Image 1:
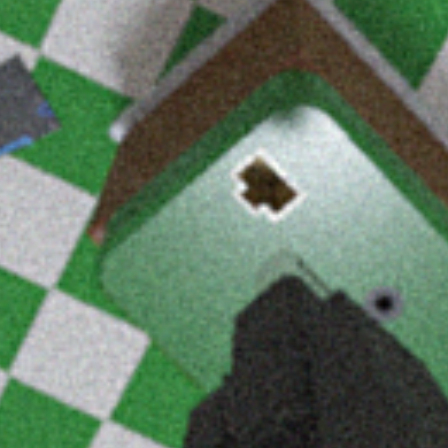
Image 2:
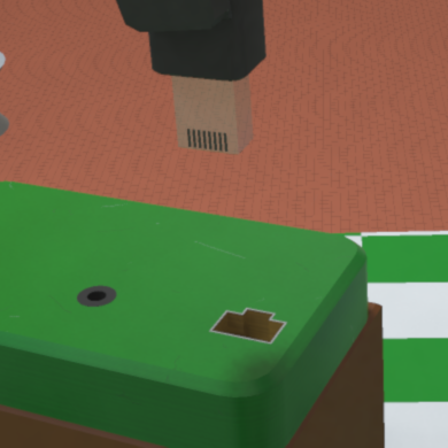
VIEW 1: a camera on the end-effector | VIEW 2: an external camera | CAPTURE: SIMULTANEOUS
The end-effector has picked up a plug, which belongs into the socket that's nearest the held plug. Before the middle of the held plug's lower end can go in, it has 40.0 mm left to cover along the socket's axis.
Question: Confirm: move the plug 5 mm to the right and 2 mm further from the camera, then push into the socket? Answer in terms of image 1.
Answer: Not yet. That move goes the wrong way. Shift the plug 5 mm to the left and 2 mm further from the camera. Then push it straight in.
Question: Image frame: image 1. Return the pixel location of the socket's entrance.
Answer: (267, 185)
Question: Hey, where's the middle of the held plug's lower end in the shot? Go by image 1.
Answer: (296, 282)
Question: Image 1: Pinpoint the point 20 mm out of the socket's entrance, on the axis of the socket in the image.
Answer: (267, 232)
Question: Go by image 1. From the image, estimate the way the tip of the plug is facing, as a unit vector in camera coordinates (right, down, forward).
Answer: [0.08, -0.23, 0.97]
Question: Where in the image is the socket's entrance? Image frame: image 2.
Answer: (248, 326)
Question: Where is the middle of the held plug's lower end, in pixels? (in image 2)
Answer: (216, 143)
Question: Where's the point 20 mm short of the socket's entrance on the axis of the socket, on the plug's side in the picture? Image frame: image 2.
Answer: (242, 234)
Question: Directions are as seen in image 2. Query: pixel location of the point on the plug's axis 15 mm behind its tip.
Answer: (209, 65)
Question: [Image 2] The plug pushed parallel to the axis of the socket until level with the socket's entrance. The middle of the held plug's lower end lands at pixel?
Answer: (229, 337)
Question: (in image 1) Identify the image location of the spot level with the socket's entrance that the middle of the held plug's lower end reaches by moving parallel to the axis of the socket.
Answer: (291, 177)
